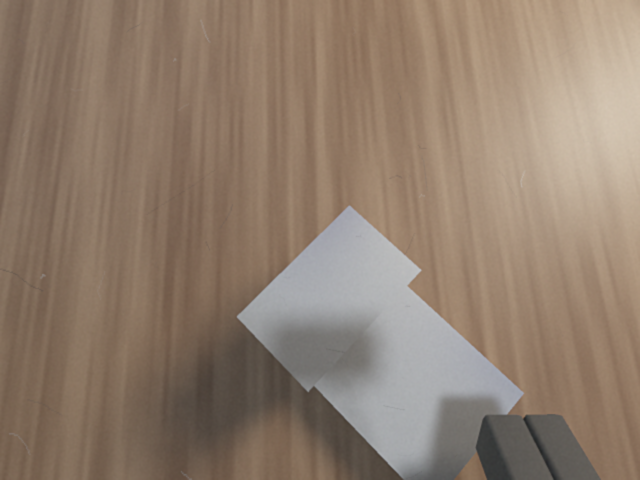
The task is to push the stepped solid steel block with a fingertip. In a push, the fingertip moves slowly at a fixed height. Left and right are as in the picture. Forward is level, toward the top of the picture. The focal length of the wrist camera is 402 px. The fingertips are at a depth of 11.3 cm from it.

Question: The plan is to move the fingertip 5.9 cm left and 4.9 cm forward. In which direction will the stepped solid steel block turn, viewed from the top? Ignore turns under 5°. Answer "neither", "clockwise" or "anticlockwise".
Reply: anticlockwise

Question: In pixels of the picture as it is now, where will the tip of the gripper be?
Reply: (307, 258)

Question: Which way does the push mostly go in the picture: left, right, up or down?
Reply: left

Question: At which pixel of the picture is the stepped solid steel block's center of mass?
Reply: (359, 330)

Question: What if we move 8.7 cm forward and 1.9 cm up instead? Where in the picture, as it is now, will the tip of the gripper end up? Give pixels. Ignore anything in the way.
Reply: (508, 117)
